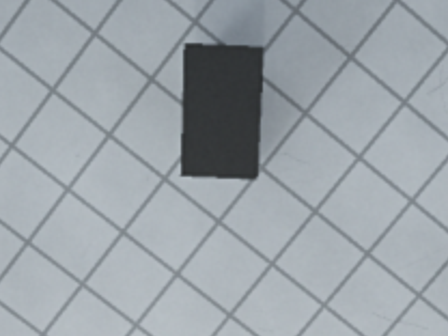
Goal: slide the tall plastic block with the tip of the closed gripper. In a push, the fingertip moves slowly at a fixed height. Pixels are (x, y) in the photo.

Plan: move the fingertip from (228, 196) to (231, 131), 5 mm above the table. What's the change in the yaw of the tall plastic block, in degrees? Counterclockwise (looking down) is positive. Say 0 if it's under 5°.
0
